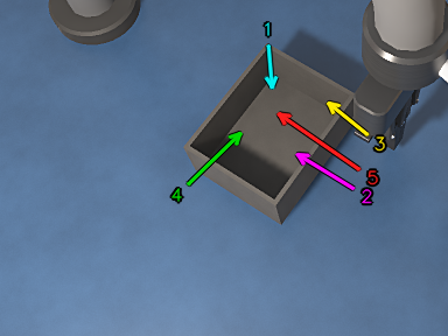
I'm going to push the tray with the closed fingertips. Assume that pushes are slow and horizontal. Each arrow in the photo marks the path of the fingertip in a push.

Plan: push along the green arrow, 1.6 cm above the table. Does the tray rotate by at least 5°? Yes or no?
Yes
